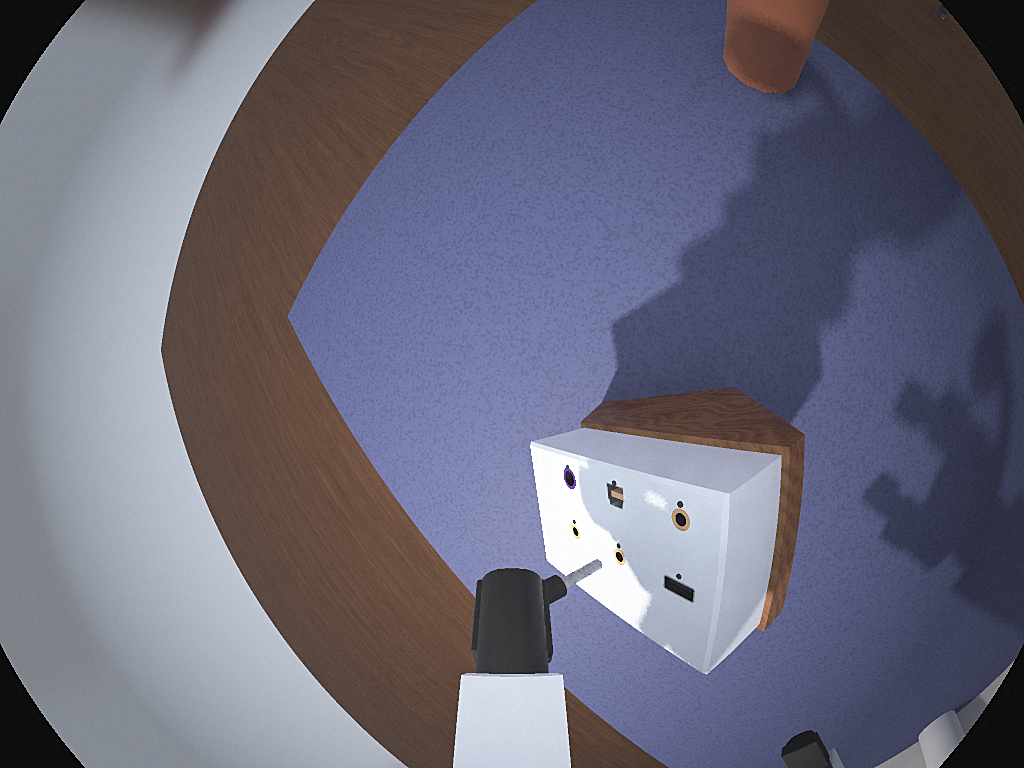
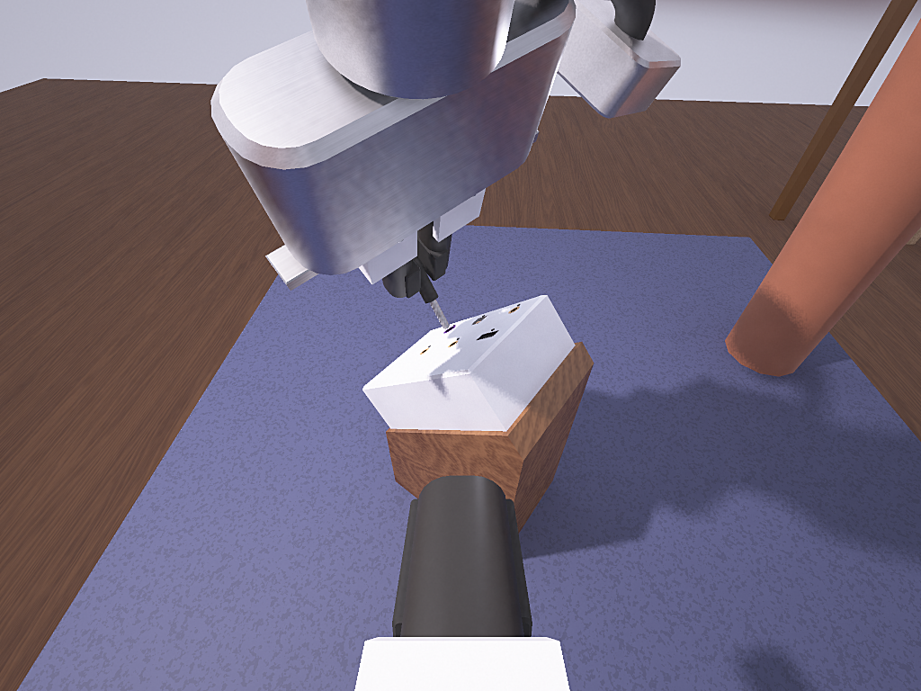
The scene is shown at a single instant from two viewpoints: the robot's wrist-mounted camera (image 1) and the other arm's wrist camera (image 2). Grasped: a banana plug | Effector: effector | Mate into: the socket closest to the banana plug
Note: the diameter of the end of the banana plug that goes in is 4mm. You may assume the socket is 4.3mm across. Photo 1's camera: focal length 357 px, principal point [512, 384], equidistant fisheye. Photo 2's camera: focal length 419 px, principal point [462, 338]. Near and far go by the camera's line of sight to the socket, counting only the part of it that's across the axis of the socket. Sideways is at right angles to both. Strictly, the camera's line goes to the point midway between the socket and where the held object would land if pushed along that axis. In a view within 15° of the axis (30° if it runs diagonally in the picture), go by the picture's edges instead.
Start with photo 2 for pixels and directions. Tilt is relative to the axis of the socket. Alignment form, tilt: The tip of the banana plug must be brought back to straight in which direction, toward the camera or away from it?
The tip must be brought back 6° toward the camera.
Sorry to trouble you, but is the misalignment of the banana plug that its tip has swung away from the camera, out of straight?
Yes
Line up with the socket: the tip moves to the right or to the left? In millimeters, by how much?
Left, 2.1 mm
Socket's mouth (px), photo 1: [619, 556]
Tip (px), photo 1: [599, 563]
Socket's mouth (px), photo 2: [452, 344]
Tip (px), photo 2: [446, 327]
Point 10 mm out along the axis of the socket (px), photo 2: [443, 329]
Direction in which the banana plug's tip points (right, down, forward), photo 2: [0.44, 0.84, 0.33]
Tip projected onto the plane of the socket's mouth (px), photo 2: [455, 341]
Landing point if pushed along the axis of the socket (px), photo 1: [620, 552]
